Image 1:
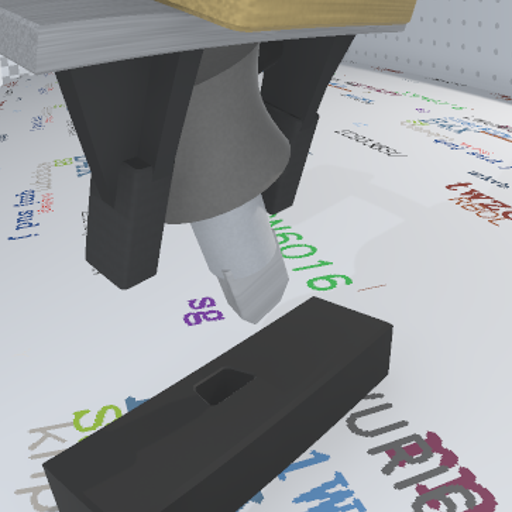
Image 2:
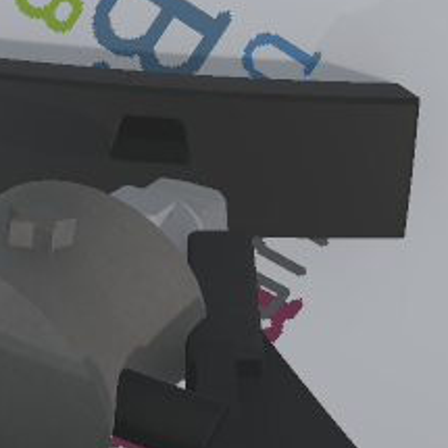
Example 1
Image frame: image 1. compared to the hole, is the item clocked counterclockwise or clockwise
clockwise

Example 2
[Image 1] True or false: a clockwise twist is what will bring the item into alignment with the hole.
False

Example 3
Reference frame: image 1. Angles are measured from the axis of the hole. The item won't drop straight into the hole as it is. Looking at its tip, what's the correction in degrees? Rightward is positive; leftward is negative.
-13.2°

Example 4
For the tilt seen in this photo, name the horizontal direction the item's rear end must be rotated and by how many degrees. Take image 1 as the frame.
Right, 13.2°

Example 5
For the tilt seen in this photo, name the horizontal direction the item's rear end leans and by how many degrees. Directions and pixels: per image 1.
Left, 13.2°

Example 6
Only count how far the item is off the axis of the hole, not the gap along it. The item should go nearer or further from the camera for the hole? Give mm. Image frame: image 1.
Nearer, 4 mm.

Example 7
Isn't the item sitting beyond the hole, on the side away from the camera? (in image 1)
Yes

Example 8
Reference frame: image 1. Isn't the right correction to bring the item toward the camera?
Yes

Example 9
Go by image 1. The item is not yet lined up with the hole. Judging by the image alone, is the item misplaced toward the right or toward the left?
Toward the right

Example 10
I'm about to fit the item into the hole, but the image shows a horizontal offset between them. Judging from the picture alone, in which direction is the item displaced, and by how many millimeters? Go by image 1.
Right, 12 mm.

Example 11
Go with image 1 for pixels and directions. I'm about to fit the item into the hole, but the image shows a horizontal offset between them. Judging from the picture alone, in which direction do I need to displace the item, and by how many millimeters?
Left, 12 mm.

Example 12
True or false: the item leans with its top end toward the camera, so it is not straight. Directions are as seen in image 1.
True

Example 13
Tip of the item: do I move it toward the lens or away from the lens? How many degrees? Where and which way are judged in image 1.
Toward the lens, 16.7°

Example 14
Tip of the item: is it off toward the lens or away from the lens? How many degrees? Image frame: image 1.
Away from the lens, 16.7°
